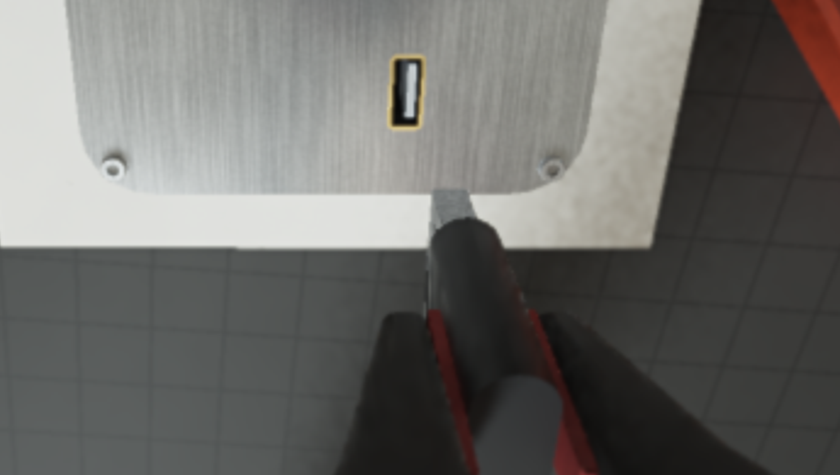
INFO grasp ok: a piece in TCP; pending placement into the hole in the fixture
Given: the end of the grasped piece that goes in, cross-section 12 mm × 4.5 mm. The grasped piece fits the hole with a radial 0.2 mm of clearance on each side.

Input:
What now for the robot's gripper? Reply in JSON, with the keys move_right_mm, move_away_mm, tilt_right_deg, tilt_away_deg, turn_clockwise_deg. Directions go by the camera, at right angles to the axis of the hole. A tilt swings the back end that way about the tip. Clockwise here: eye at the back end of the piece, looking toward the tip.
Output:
{"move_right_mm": 0.0, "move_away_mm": 0.0, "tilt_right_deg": 0, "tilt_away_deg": 0, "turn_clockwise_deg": 0}
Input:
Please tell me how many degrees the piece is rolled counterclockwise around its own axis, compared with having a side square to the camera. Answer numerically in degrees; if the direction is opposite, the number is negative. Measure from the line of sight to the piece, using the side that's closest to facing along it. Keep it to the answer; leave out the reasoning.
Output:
-18
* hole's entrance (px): [406, 93]
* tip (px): [445, 230]
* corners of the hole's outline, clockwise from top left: [393, 58], [423, 58], [418, 126], [390, 126]
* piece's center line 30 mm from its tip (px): [488, 382]
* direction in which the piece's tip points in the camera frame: [0.00, -0.46, 0.89]
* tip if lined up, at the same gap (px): [445, 230]
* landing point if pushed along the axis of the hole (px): [406, 93]
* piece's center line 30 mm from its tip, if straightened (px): [489, 382]
